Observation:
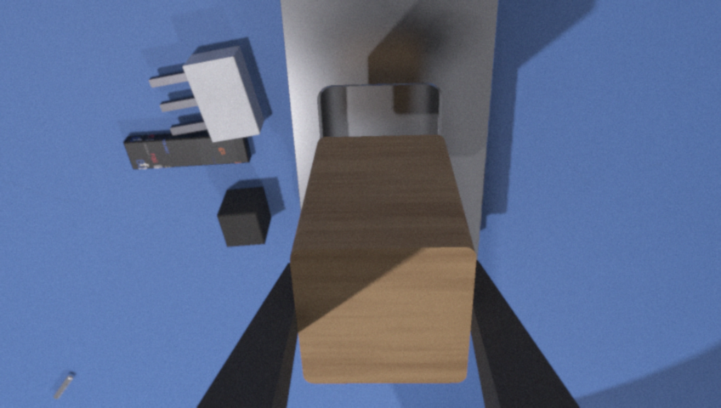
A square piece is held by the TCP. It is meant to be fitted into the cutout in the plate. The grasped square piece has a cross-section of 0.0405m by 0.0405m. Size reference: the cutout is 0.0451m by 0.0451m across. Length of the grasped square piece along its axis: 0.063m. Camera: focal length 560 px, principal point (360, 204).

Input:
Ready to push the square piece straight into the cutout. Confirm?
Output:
Not yet. Shift the square piece 1.6 mm toward the viewer. Then push it straight in.

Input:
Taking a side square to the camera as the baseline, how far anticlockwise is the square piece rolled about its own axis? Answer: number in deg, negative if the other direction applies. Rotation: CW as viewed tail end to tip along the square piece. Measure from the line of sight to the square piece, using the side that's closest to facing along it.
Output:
0
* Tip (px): (381, 192)
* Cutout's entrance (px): (380, 142)
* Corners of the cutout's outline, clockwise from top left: (318, 88), (440, 84), (436, 192), (326, 194)
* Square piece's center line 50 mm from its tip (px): (382, 285)
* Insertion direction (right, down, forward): [0.02, -0.49, 0.87]
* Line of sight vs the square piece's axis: 28 degrees
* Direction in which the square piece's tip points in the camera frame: [0.03, -0.49, 0.87]
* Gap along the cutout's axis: 38.6 mm
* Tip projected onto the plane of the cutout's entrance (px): (380, 146)
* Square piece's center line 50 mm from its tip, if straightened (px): (383, 285)
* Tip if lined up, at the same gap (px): (381, 188)
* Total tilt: 0 degrees
